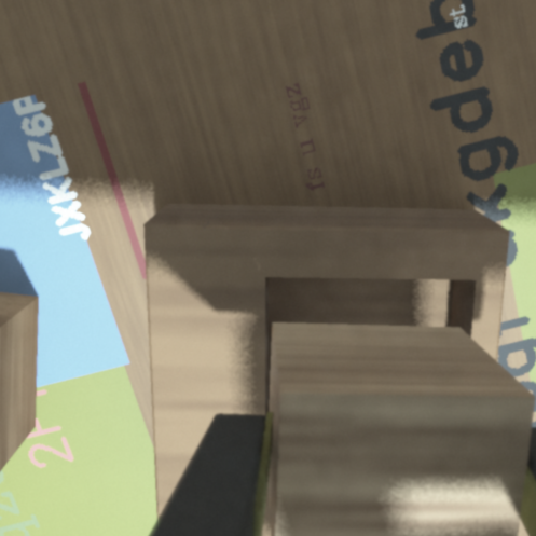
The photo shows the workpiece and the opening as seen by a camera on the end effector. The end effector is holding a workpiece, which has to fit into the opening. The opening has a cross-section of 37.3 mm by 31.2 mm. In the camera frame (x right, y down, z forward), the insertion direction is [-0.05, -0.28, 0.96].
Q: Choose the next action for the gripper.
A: Swing the workpiece's back end 4° left, pivoting on its leading end. Then push it straight in.
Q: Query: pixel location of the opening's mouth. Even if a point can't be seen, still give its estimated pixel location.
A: (368, 362)
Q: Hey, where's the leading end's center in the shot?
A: (362, 396)
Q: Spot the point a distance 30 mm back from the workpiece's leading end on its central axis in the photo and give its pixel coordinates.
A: (399, 481)
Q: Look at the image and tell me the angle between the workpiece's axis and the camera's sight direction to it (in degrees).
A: 22°
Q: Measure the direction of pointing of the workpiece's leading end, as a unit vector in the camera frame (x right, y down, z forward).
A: [-0.11, -0.24, 0.96]
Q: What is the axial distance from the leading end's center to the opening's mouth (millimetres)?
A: 16 mm
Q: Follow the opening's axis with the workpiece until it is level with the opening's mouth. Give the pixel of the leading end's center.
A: (354, 361)
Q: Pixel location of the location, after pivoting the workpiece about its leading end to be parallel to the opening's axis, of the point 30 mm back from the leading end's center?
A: (385, 492)
